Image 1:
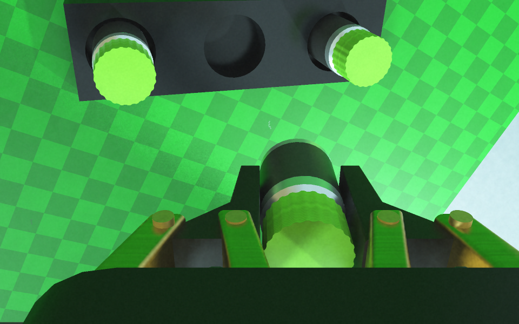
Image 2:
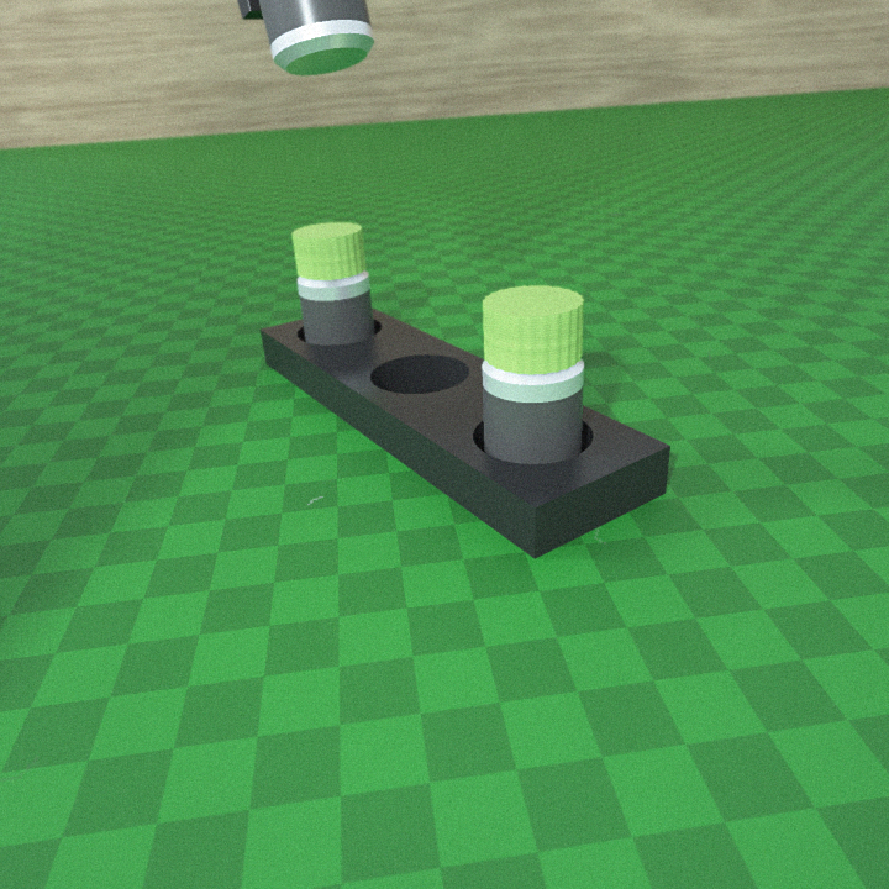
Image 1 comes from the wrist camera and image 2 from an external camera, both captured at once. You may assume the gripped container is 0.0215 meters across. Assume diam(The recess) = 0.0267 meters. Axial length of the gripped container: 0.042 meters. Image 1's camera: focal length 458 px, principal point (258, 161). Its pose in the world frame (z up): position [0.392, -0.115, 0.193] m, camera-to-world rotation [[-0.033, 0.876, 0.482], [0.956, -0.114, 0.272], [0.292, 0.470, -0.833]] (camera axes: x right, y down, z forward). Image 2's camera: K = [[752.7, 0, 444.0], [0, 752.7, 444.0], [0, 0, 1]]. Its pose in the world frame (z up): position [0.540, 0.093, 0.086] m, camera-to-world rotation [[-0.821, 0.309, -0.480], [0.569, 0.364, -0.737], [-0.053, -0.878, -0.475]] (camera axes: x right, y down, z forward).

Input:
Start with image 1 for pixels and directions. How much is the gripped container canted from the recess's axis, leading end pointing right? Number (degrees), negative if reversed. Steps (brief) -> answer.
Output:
Leading end at (295, 168)
30 mm back along its center line: (304, 227)
If it were straight, that would be at (339, 226)
The difference has a component of 33.7 px left
At about 3.85 px/mm, that's 33.7 / 3.85 = 8.8 mm
Its back end leans asin(8.8 / 30) = 17° that way, so its leading end points right
Answer: 17
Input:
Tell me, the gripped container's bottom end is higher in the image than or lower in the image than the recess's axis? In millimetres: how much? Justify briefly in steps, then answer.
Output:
Leading end at (295, 168), recess at (235, 47)
Gap along the axis ≈ 75.4 mm
Pushed straight in, it lands at (233, 85)
Its miss has a component of 37.9 px down in the image
Scale that way ≈ 2.27 px/mm
Offset = 37.9 / 2.27 = 16.7 mm
Answer: Lower, 16.7 mm
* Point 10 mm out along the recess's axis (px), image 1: (241, 53)
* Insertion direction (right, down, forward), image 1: [-0.29, -0.47, 0.83]
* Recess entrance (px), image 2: (419, 373)
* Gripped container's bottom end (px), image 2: (326, 62)
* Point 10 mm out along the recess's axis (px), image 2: (417, 337)
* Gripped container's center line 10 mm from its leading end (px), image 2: (315, 10)
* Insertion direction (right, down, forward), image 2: [0.05, 0.88, 0.47]
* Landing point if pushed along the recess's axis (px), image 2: (363, 389)
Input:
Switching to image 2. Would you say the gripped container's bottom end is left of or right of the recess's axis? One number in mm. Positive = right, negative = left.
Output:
-15.0
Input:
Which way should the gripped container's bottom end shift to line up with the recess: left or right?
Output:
Right
